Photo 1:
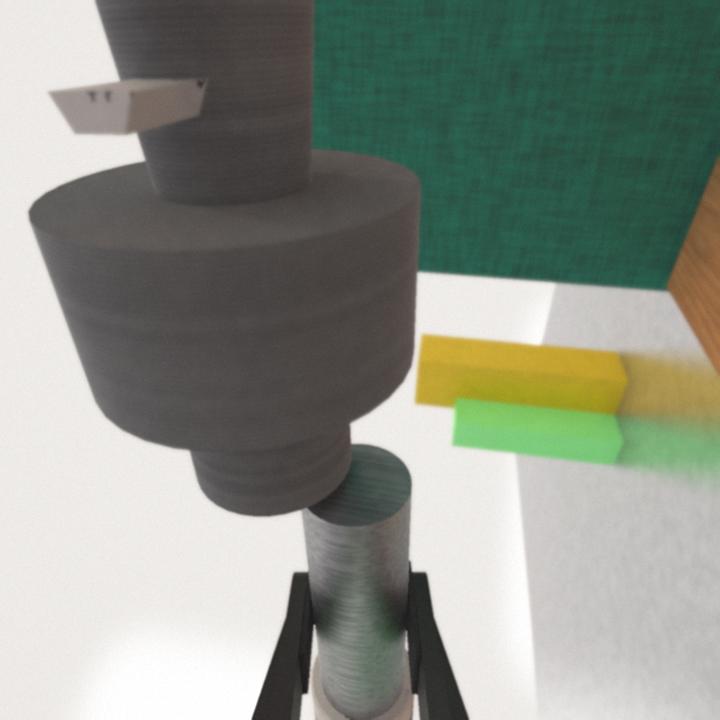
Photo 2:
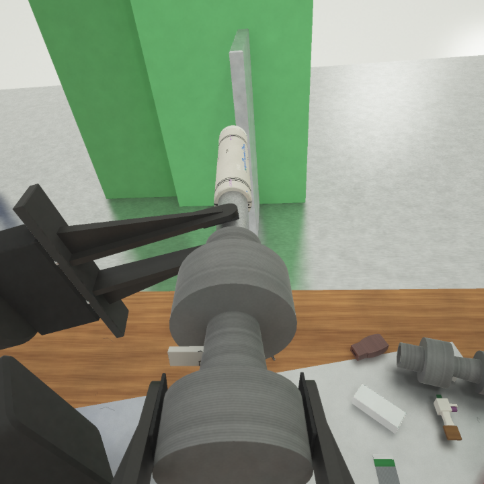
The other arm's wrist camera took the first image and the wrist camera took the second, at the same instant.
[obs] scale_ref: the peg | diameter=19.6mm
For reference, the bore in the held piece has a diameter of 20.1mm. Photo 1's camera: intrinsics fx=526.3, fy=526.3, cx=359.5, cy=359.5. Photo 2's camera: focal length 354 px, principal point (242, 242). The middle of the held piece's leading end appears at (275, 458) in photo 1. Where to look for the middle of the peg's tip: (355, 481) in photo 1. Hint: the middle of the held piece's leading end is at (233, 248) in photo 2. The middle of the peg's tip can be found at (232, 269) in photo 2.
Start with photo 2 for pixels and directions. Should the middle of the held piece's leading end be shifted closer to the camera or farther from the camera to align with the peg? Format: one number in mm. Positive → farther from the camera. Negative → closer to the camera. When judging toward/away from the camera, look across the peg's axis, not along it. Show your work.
Photo 2: leading end at (233, 248), peg at (232, 269)
Photo 1: leading end at (275, 458), peg at (355, 481)
Let g be the gap along the axis, d the offset away from photo 2's camera, and s the offset to the right in photo 2
s ≈ 0.4 mm
In photo 2 it looks -9.8 mm out along the axis: 0.68 g + 0.74 d = -9.8
In photo 1 it looks 4.6 mm out along the axis: 0.7 g - 0.21 d + 0.68 s = 4.6
Solving: g = 1.7 mm, d = -14.8 mm
Answer: 14.8
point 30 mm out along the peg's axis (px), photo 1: (349, 328)
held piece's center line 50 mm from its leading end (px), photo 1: (232, 164)
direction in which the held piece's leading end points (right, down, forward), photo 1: [0.02, 0.85, 0.53]
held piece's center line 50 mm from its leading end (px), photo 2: (233, 334)
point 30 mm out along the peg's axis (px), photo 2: (232, 315)
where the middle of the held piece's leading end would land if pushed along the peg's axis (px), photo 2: (233, 246)
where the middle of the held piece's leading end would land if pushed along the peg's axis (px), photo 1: (276, 464)

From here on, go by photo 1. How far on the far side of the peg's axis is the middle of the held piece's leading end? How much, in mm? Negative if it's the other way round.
6.3

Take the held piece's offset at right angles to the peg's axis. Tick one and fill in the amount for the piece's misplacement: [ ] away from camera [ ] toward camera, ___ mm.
Away from camera, 6.3 mm

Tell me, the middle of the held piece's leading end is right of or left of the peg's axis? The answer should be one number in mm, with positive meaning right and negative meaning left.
-13.5

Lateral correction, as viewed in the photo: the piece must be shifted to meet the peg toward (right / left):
Right
